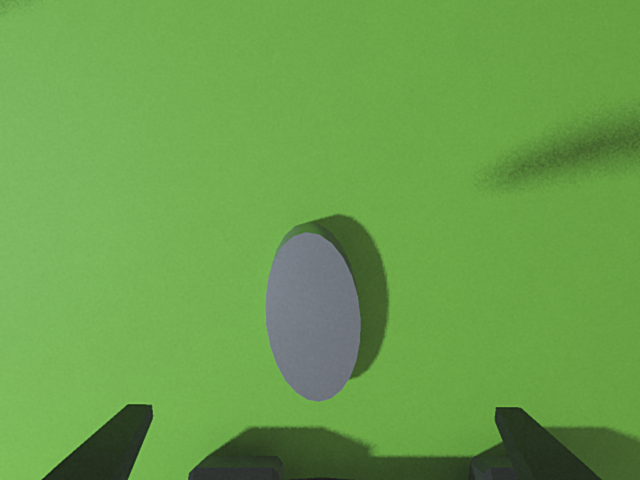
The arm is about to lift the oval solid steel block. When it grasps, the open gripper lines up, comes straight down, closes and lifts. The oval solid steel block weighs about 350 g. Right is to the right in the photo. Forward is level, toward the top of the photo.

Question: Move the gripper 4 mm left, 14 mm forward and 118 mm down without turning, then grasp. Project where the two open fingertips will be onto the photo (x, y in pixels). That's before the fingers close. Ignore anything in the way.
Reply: (216, 226) and (417, 227)

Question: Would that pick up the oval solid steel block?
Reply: No

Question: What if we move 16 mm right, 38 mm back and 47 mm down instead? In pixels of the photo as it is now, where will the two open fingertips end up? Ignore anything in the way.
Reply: (243, 419) and (492, 421)
